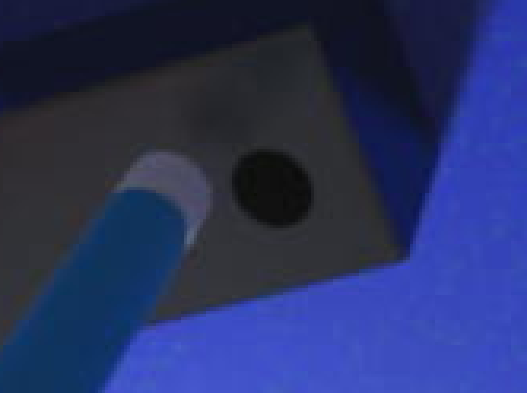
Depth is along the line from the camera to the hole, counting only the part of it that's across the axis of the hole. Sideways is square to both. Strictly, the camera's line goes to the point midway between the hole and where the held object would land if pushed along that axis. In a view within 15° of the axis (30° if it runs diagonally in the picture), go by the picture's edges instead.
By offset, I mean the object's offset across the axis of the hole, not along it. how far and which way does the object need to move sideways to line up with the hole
10 mm right
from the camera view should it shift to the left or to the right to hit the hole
to the right
